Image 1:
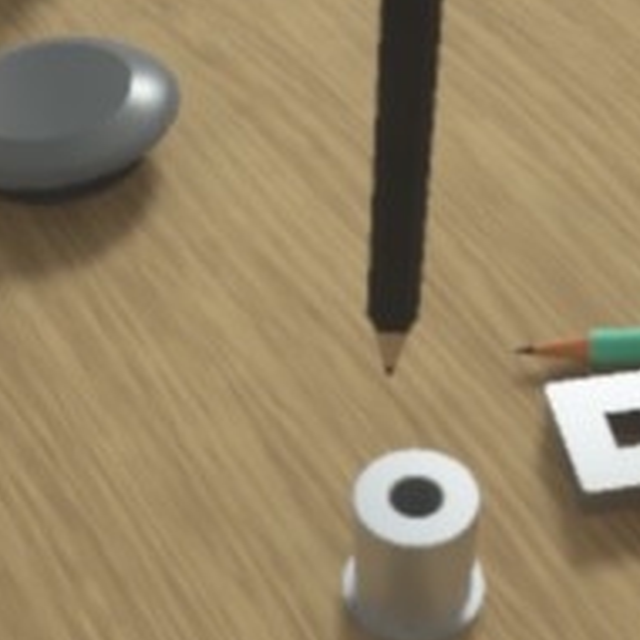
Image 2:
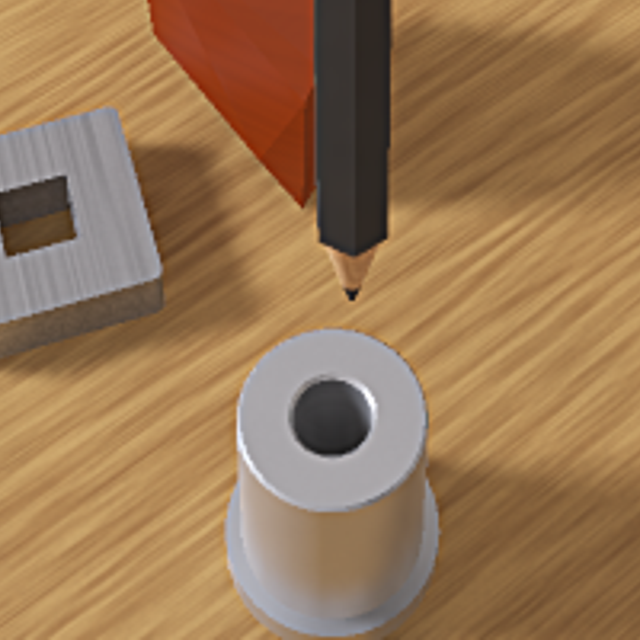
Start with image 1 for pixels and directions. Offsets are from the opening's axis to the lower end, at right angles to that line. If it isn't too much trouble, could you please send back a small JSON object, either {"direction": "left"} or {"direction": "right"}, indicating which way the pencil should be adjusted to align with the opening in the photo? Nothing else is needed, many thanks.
{"direction": "right"}
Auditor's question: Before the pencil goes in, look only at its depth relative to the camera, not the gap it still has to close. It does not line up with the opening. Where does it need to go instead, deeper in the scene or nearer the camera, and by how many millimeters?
Deeper in the scene, 1.7 mm
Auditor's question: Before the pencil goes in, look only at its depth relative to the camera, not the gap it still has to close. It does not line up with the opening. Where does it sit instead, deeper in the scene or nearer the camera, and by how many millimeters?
Nearer the camera, 1.7 mm
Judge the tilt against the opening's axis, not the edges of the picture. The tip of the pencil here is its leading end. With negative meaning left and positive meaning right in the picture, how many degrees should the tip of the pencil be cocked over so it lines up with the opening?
2°
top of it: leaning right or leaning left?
right
